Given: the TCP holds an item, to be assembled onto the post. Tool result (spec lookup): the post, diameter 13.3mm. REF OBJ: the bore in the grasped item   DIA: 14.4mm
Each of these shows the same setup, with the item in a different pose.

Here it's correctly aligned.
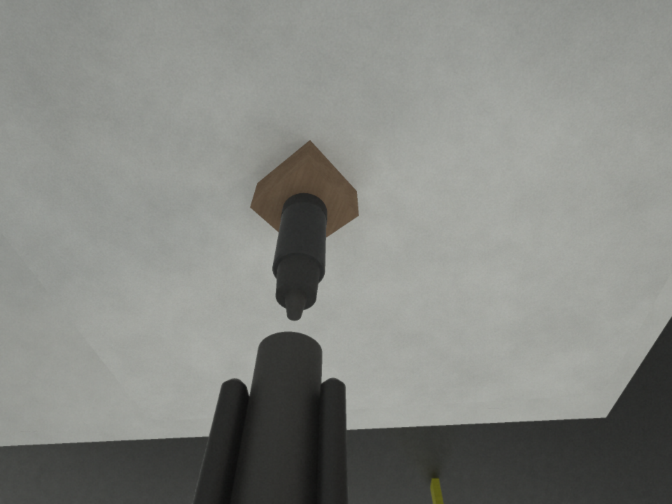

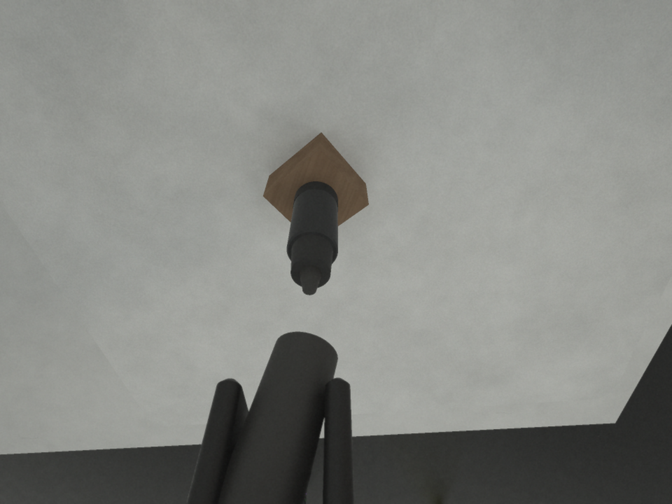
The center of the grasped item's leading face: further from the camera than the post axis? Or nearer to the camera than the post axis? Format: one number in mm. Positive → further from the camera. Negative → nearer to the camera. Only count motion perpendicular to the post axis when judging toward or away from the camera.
+4.8

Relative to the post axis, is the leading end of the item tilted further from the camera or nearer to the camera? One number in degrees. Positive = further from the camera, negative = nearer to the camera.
-5

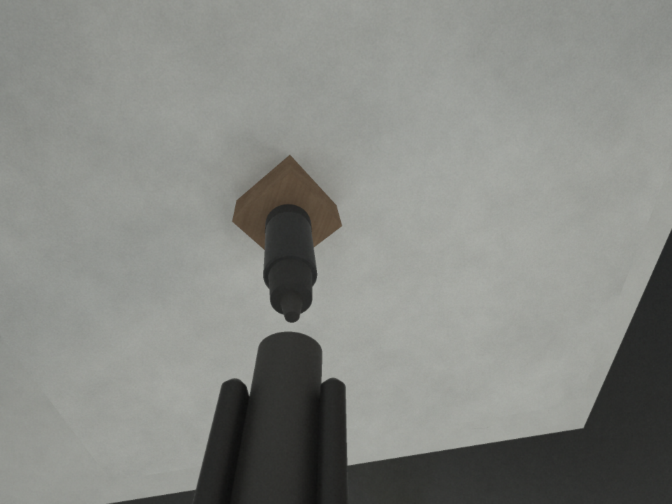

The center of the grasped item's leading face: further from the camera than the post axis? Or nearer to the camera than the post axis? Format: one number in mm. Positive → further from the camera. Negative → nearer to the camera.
+3.8

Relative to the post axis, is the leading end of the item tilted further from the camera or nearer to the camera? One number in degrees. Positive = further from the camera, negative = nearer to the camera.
-7

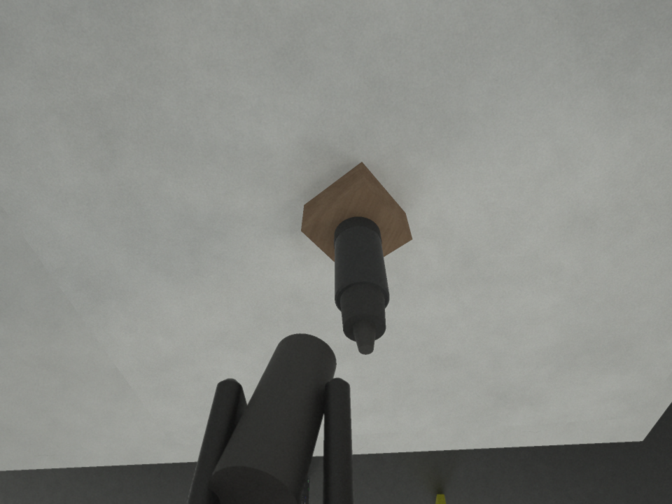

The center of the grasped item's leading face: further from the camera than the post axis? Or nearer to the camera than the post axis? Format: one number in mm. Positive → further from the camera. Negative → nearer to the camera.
+0.5

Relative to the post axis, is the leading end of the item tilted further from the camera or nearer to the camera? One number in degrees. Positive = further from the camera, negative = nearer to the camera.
+14

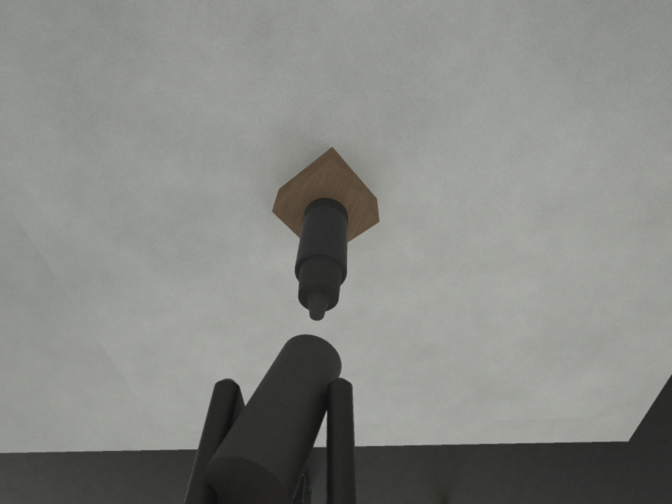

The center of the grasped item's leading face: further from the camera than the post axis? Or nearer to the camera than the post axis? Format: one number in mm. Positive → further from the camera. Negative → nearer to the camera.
+4.6

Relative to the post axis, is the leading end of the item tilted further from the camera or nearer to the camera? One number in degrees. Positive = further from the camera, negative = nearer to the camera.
+14

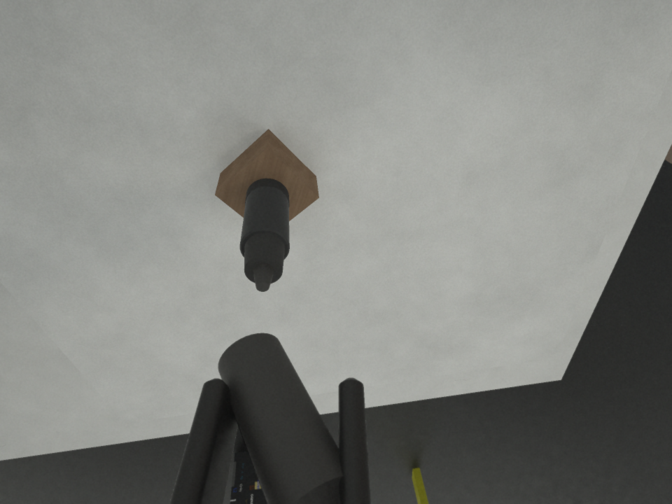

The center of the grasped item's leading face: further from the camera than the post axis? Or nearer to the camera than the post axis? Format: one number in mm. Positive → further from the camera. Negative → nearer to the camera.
+0.7

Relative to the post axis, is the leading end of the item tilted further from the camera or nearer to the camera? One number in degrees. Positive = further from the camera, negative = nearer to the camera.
+5

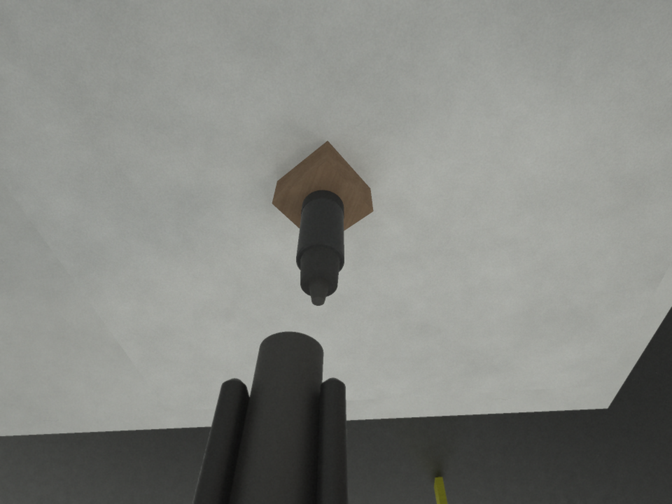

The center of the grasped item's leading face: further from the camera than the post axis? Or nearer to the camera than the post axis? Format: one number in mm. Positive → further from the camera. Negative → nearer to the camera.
-4.1

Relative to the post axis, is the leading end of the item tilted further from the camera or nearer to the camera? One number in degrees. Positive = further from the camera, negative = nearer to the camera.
0

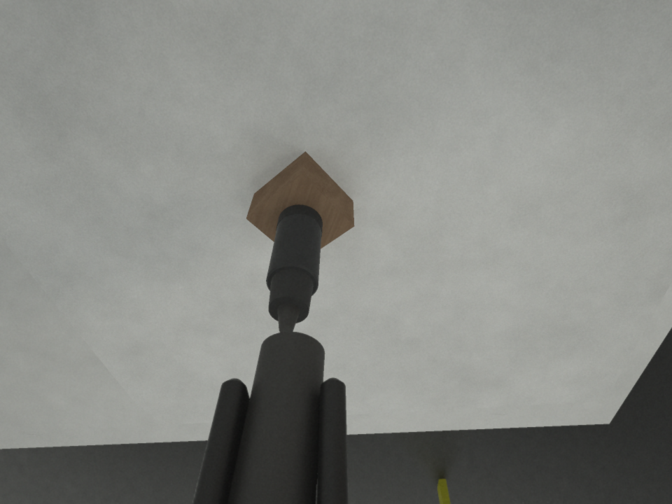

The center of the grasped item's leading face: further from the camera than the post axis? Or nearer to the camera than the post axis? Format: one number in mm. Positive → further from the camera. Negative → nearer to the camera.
-4.4

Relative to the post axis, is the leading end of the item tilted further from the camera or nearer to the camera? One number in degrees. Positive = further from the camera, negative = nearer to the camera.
0
